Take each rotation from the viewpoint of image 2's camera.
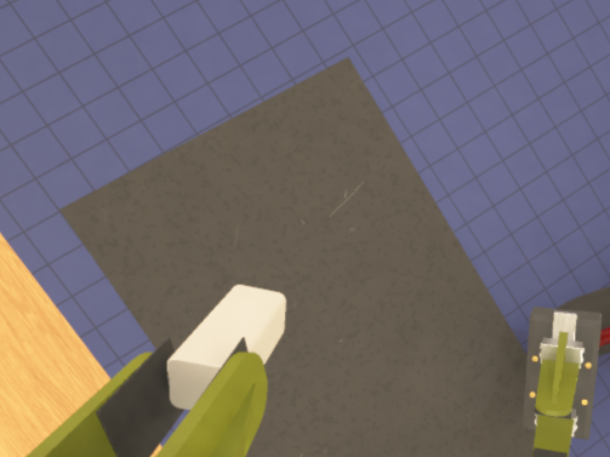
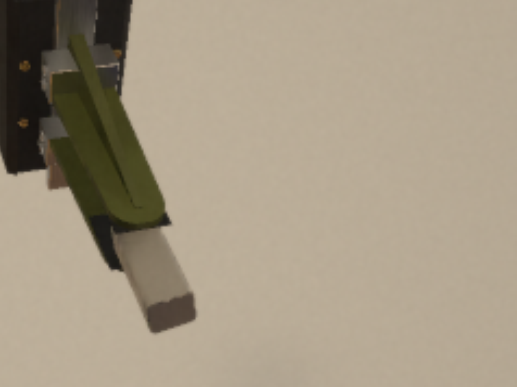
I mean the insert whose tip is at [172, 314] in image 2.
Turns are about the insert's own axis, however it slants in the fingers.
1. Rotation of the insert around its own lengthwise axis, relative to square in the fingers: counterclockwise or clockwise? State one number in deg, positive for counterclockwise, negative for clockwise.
13
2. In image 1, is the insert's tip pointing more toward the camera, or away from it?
away
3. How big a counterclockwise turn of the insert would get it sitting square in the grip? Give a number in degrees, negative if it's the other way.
-13
